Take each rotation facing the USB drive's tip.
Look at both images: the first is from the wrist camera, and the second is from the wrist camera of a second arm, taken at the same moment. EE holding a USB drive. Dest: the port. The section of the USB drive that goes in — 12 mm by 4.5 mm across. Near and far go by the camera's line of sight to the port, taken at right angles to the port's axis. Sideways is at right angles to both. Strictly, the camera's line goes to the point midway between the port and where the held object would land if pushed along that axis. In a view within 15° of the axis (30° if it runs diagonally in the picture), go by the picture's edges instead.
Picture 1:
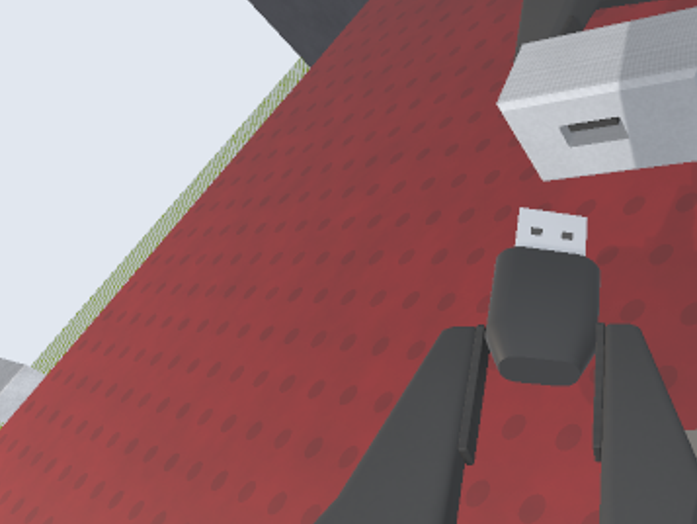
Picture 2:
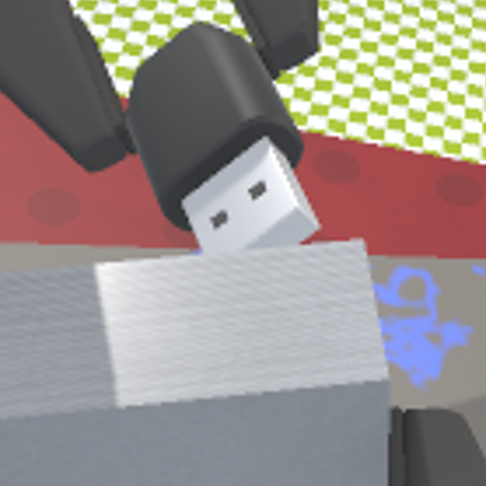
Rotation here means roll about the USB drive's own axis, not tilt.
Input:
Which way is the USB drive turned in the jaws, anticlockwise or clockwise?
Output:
anticlockwise
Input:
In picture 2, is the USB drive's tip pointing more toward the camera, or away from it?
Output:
toward
